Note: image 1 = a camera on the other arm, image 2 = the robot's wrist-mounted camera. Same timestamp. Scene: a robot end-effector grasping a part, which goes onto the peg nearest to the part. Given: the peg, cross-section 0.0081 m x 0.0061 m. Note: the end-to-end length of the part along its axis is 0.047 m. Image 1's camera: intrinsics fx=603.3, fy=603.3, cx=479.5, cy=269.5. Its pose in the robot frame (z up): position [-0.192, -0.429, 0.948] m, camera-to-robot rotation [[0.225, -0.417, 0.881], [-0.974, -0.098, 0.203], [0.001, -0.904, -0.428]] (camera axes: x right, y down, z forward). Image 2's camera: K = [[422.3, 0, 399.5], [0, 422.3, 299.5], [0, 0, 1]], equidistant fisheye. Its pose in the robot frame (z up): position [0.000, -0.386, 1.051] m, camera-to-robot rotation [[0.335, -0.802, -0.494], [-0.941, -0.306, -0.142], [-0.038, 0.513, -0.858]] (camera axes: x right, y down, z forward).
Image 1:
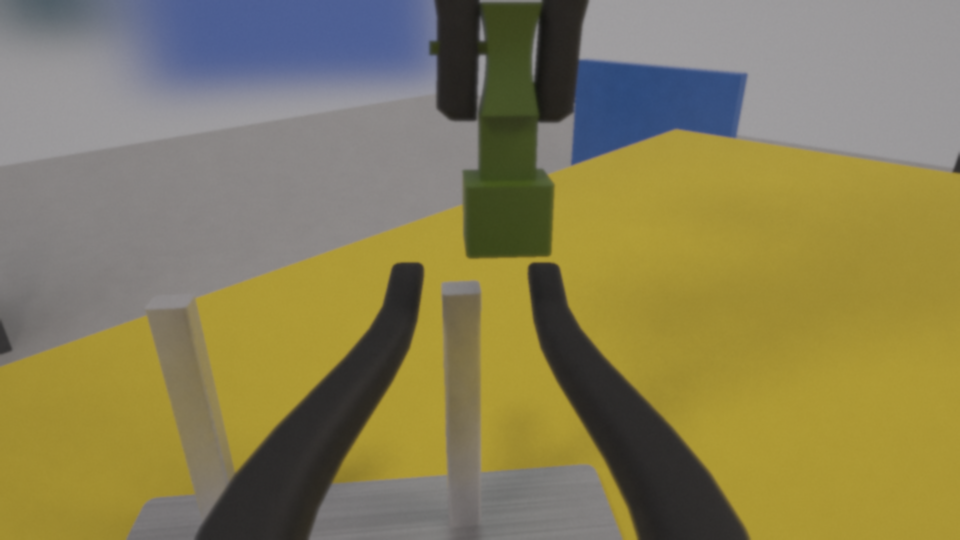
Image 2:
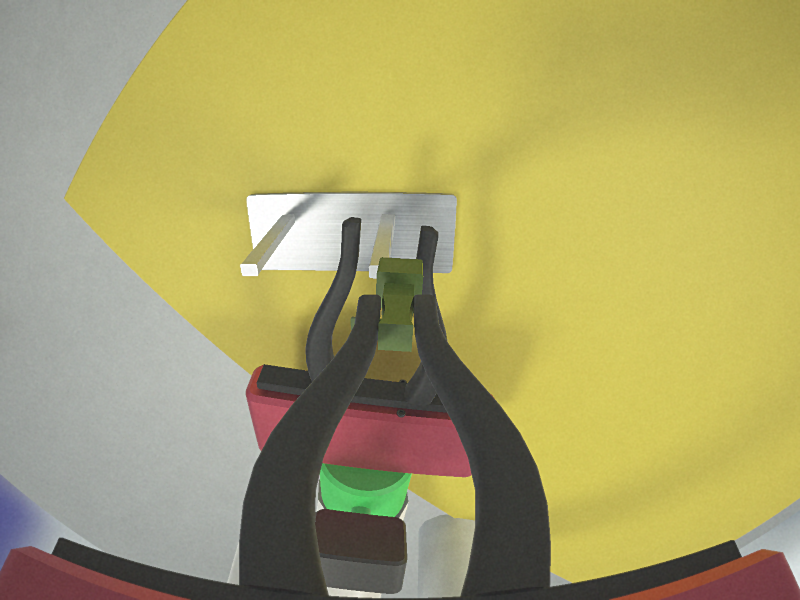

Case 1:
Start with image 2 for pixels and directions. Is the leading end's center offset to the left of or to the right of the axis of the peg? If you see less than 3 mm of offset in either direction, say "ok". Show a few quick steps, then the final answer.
Leading end at (400, 275), peg at (378, 272)
Gap along the axis ≈ 8.0 mm
Pushed straight on, it lands at (401, 266)
Its miss has a component of 21.8 px right
Scale that way ≈ 2.36 px/mm
Offset = 21.8 / 2.36 = 9.2 mm
Final answer: right

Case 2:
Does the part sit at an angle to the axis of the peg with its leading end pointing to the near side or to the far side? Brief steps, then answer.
Leading end at (400, 275)
30 mm back along its center line: (397, 311)
If it were straight, that would be at (397, 315)
The difference has a component of 4.2 px to the near side
At about 2.45 px/mm, that's 4.2 / 2.45 = 1.7 mm
Its rear end leans asin(1.7 / 30) = 3° that way, so its leading end points to the far side
Final answer: far side

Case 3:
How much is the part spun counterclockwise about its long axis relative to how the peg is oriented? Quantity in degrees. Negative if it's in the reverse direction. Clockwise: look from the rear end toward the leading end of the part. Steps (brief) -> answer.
Across its leading end, its midline runs from (379, 274) to (421, 276)
Matched to the peg, that would run from (379, 274) to (421, 275)
So it's rolled about 2° clockwise
Final answer: -2

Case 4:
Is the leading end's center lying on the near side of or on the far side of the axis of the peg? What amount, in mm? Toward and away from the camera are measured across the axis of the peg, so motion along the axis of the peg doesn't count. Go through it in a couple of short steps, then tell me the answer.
Image 2: leading end at (400, 275), peg at (378, 272)
Image 1: leading end at (505, 245), peg at (461, 287)
Let g be the gap along the axis, d the offset away from image 2's camera, and s the offset to the right in image 2
s ≈ 9.3 mm
In image 2 it looks -0.3 mm out along the axis: 0.46 g + 0.89 d - 0.05 s = -0.3
In image 1 it looks 8.7 mm out along the axis: 0.89 g - 0.45 d - 0.02 s = 8.7
Solving: g = 8.0 mm, d = -3.9 mm
Final answer: 3.9 mm to the near side
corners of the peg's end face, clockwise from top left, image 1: (441, 282), (478, 280), (481, 293), (442, 295)
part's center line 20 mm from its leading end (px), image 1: (506, 150)
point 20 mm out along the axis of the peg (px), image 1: (459, 196)
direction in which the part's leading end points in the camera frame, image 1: [0.00, 0.93, 0.38]
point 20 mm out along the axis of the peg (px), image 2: (374, 295)
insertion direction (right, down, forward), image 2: [0.04, -0.51, 0.86]
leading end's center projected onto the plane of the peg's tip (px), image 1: (504, 279)
